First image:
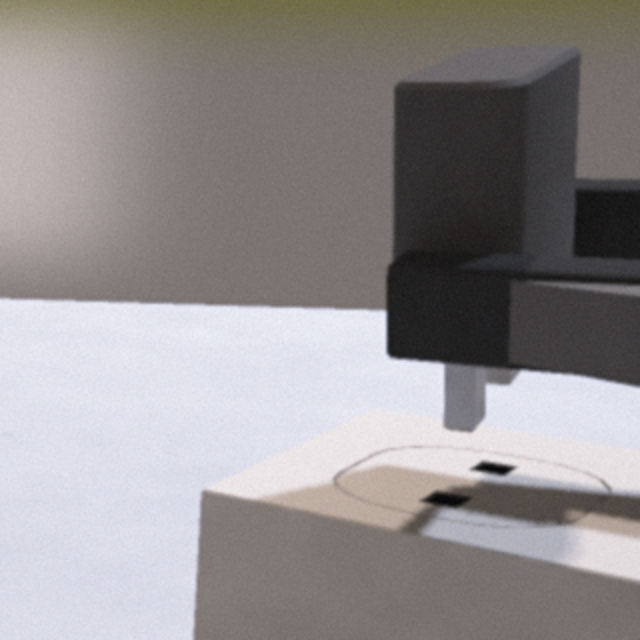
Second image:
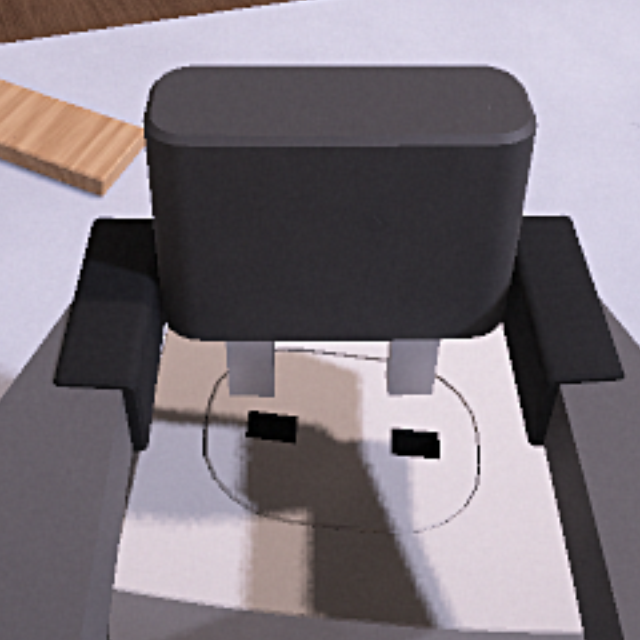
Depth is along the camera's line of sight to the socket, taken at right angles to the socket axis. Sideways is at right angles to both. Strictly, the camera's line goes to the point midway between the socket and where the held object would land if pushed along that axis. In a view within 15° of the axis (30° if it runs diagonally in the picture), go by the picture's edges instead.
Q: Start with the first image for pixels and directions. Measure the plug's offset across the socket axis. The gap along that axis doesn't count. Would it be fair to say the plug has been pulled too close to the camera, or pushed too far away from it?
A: pulled

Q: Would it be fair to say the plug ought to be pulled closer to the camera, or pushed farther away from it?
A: pushed

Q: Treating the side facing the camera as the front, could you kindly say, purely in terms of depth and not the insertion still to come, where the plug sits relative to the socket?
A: In front of it

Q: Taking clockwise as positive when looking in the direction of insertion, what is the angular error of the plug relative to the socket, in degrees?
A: -4°

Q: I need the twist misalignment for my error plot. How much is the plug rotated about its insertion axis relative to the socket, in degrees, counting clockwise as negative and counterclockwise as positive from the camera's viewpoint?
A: 4°

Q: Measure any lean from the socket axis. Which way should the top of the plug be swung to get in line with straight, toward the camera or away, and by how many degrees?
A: Away from the camera, 6°

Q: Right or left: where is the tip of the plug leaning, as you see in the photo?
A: right

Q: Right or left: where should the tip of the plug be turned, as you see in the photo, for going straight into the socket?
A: left

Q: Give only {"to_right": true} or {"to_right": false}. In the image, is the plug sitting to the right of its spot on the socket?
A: {"to_right": true}

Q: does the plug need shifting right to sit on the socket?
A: no
